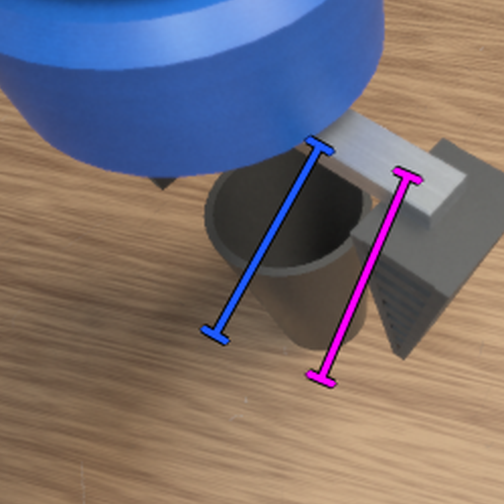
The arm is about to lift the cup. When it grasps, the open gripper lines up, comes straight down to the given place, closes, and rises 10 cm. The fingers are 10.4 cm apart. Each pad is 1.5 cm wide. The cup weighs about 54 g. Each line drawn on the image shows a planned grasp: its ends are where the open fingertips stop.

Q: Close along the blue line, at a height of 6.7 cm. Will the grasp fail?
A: No
